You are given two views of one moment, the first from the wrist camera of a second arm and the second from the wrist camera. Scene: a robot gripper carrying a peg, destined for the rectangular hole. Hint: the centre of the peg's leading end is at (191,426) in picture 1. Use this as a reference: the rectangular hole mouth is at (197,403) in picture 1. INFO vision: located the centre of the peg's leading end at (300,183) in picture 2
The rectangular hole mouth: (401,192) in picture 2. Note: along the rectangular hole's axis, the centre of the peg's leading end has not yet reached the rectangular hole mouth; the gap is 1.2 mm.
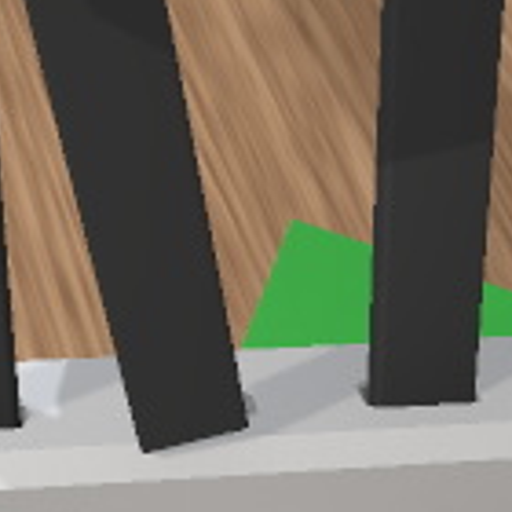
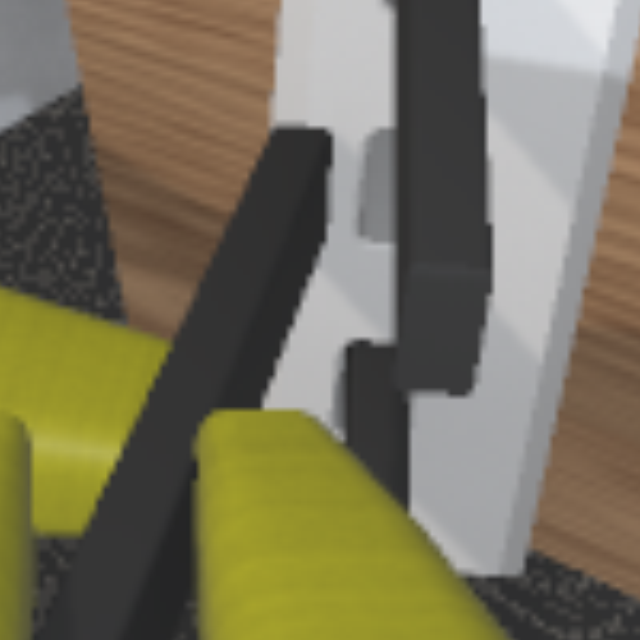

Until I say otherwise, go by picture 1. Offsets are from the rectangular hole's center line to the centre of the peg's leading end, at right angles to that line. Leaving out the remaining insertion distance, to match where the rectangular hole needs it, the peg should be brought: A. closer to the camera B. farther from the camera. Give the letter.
B

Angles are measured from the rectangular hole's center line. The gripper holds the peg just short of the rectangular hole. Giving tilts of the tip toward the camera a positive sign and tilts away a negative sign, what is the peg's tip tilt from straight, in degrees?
-11°

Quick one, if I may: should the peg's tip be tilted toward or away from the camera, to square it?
Toward

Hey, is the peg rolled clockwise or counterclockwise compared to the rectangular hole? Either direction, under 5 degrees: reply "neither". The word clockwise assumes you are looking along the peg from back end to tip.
neither

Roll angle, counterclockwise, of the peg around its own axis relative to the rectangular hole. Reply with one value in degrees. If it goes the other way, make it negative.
+3

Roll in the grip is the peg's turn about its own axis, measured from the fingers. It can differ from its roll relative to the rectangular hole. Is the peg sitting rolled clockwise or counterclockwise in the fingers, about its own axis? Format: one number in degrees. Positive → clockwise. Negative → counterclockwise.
0

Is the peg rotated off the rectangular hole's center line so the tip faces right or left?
Right

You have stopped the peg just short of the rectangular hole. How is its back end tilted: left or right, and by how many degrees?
Left, 9°
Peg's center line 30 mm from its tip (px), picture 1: (108,58)
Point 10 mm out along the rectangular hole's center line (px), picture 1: (195,290)
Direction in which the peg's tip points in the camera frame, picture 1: [0.17, 0.82, 0.54]
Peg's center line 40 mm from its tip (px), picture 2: (149,537)
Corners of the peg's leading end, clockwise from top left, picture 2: (272,122), (333,129), (326,242), (267,234)
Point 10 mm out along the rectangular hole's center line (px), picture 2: (401,290)
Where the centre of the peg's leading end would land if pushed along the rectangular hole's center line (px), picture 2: (300,172)
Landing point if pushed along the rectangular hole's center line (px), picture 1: (192,439)

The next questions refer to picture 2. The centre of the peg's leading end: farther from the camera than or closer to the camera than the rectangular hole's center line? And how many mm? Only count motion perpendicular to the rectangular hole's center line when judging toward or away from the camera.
Closer, 1 mm

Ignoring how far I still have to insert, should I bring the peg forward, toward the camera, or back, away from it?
I should bring it back.
